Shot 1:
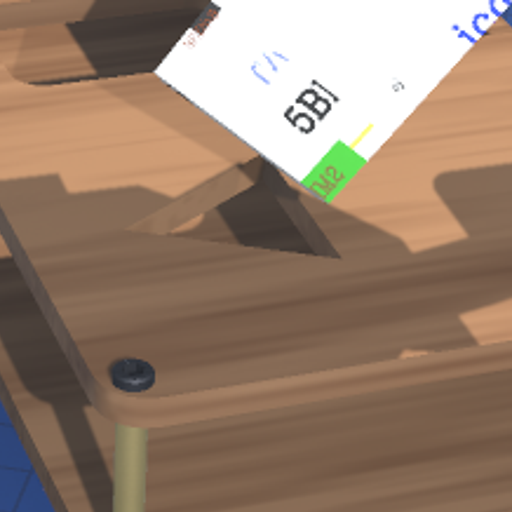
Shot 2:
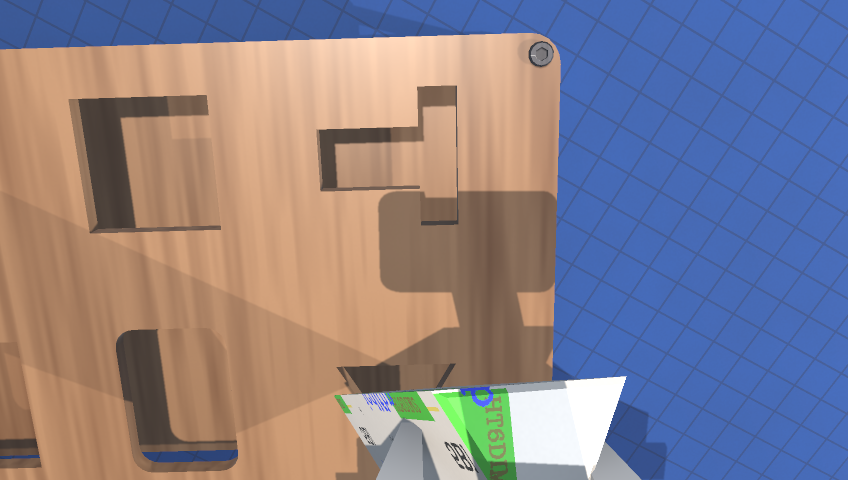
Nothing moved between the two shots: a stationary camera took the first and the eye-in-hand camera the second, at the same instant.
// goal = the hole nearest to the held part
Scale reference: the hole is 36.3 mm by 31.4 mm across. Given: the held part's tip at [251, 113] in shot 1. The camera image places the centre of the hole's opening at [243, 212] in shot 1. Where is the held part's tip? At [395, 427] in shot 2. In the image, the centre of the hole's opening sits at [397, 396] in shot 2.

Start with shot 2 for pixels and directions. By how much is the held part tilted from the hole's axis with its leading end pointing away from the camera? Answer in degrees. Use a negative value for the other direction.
29.2
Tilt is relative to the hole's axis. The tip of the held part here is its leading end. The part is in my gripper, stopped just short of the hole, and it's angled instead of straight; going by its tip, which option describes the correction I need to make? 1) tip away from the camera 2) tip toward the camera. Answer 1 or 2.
2
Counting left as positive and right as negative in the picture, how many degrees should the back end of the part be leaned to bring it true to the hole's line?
15.2°
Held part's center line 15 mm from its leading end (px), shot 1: [305, 49]
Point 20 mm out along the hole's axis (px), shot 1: [250, 103]
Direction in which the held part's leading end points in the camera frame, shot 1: [-0.55, 0.54, 0.64]
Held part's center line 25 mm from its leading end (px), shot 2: [422, 431]
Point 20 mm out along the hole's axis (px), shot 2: [395, 431]
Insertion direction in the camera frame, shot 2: [0.00, -0.26, 0.97]
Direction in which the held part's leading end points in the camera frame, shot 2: [-0.28, 0.22, 0.93]
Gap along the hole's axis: 18.2 mm
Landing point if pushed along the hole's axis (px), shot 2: [397, 395]
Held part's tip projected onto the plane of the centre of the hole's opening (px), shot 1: [244, 212]
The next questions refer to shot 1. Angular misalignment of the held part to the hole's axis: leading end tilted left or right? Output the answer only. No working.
Left
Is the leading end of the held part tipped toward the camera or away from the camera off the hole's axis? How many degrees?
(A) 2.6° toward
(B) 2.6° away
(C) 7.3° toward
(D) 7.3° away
D
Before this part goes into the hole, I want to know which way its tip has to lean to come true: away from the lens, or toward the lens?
Toward the lens
